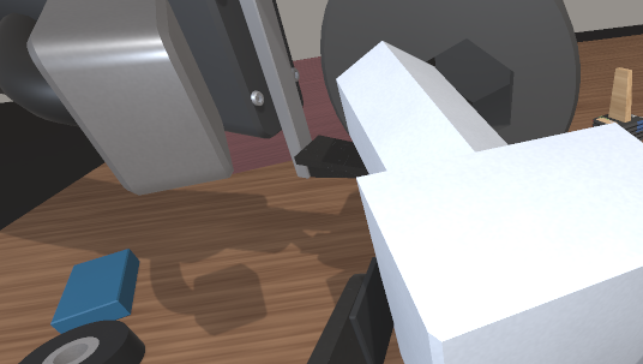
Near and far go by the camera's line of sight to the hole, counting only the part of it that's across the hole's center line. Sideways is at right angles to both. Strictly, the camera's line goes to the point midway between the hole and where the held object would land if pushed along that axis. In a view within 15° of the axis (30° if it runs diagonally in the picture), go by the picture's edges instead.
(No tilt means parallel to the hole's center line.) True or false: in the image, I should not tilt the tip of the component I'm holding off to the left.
True
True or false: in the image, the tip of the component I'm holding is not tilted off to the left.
False
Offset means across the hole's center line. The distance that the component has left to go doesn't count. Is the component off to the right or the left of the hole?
It's off to the left.
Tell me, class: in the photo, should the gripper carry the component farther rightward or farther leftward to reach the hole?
It should carry it farther rightward.
